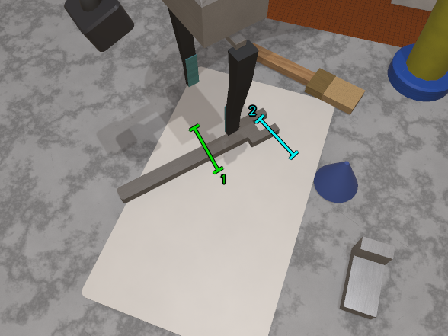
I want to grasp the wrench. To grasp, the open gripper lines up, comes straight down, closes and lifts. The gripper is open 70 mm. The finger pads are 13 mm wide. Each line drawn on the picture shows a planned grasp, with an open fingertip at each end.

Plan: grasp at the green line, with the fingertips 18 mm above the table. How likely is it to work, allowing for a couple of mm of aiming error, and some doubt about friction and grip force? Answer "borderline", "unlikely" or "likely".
unlikely
